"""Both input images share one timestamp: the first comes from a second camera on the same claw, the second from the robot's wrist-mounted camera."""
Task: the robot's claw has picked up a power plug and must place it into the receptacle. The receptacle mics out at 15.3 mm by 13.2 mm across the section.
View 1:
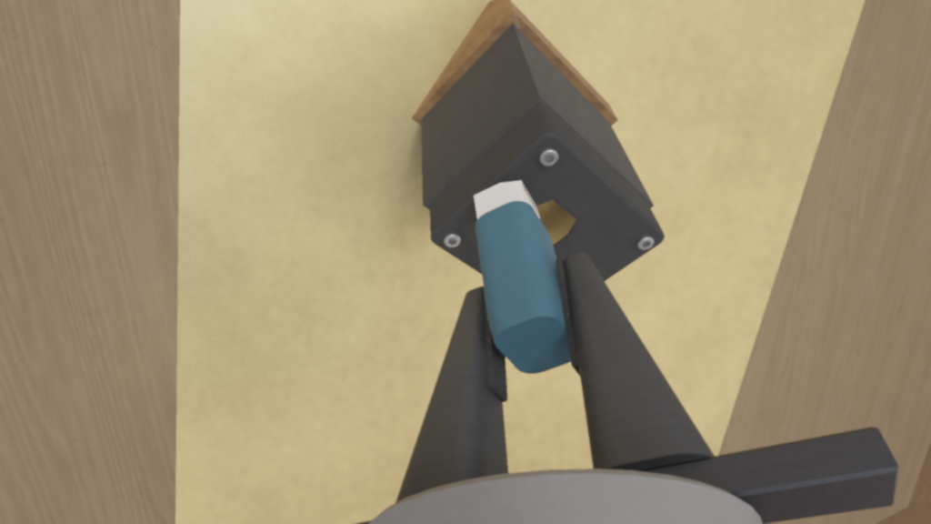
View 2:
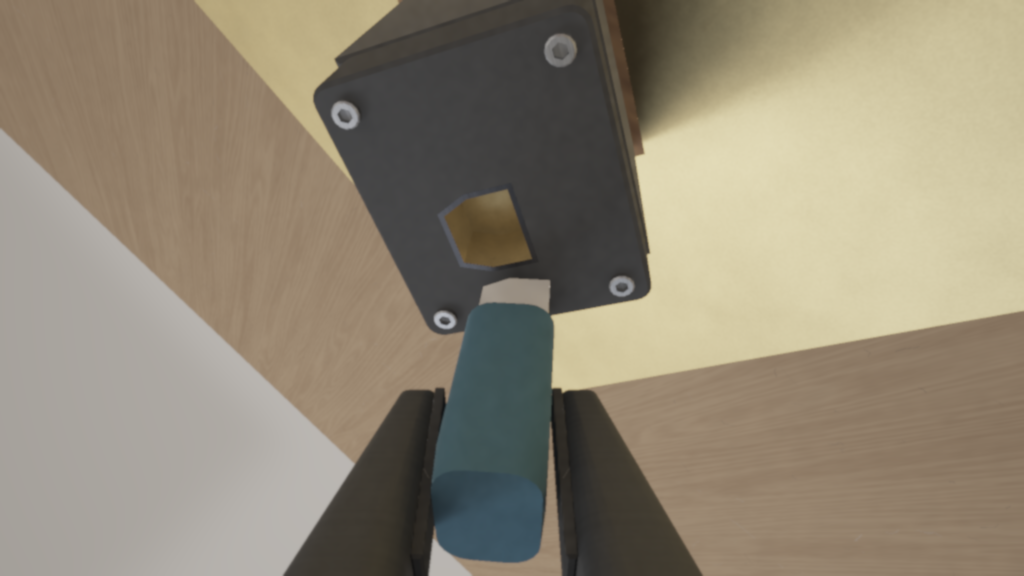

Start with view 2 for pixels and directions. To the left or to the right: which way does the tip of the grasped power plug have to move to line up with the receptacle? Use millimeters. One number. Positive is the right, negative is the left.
-8.4

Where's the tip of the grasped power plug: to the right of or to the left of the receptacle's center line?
right

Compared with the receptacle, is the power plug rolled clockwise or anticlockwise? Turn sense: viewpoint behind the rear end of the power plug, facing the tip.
clockwise

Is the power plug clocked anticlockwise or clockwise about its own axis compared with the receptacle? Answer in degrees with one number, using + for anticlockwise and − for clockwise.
-18

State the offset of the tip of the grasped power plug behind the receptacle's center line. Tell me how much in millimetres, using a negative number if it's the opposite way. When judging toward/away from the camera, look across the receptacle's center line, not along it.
+14.1

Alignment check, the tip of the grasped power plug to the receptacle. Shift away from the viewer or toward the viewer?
toward

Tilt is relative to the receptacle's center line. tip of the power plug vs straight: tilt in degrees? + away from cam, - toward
+3°

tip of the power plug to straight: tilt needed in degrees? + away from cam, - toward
-3°
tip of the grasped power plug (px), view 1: x=507, y=203
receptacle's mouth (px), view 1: x=547, y=223
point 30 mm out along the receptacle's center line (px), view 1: x=568, y=299
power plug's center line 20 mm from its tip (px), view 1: x=518, y=255
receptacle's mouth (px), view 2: x=486, y=232
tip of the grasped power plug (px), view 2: x=516, y=309
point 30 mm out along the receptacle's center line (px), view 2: x=459, y=339
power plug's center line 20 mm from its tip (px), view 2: x=506, y=378
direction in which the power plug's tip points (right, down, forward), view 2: [0.09, -0.56, 0.83]
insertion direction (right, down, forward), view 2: [0.10, -0.60, 0.80]
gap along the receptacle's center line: 3.4 mm
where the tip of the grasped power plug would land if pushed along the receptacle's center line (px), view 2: x=517, y=299
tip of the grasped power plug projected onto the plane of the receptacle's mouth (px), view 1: x=505, y=195
